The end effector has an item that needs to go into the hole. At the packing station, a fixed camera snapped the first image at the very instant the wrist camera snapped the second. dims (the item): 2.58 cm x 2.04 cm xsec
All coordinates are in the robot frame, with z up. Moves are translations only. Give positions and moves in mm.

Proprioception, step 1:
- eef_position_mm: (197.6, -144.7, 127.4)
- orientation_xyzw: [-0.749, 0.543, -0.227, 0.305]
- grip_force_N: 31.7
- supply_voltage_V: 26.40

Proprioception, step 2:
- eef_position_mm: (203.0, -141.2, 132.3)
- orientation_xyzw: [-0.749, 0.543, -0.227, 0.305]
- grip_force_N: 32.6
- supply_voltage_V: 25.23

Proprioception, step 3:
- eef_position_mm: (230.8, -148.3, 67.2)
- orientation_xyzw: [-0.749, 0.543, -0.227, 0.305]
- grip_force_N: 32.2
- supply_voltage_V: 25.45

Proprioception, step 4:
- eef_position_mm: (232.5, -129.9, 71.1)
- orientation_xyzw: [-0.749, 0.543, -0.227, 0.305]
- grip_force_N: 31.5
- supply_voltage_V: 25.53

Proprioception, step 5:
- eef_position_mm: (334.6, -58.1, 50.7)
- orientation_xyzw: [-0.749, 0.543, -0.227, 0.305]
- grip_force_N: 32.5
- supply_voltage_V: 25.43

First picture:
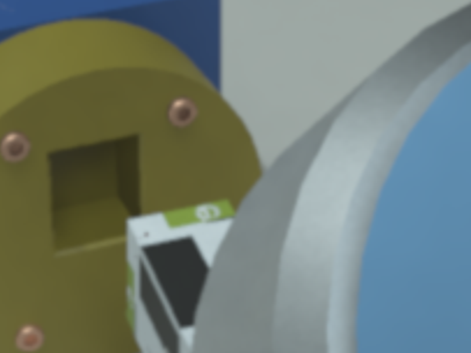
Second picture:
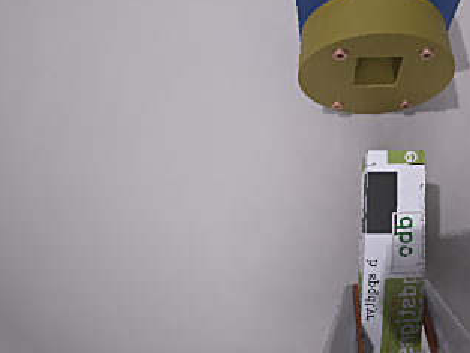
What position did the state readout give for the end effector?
(334.6, -58.1, 50.7)

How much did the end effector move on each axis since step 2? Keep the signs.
(131.6, 83.1, -81.6)
